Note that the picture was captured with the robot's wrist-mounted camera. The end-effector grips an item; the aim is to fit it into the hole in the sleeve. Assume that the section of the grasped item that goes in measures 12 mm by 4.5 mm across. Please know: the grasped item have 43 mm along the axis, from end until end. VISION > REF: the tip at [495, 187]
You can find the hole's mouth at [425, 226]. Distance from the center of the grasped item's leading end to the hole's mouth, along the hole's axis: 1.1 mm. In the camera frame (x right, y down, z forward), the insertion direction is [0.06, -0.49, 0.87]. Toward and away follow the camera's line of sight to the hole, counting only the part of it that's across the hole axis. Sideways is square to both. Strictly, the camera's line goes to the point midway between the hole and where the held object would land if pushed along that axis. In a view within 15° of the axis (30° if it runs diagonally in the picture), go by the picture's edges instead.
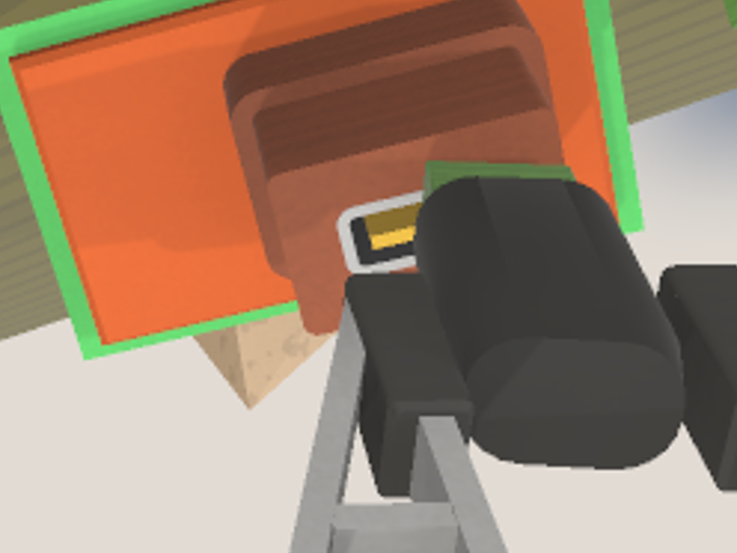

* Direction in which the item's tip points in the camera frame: [0.18, -0.34, 0.92]
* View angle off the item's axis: 20°
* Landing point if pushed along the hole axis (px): [492, 180]
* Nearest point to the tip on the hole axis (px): [428, 232]
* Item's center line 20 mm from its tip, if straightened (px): [552, 311]
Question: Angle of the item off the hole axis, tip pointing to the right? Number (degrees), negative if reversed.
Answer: 2
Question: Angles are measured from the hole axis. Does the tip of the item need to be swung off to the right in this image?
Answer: No.
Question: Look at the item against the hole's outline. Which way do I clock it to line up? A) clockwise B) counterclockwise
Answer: B
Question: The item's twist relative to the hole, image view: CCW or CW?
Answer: CW
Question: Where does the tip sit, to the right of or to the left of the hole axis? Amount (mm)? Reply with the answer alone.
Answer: 6.6 mm right
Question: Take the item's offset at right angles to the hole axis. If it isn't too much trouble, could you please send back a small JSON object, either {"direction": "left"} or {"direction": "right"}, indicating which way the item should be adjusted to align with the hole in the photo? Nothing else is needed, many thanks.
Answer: {"direction": "left"}
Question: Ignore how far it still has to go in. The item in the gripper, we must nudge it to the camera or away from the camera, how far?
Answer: Away from the camera, 1.9 mm.
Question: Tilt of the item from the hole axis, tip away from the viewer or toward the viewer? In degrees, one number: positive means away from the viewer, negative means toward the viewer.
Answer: 11
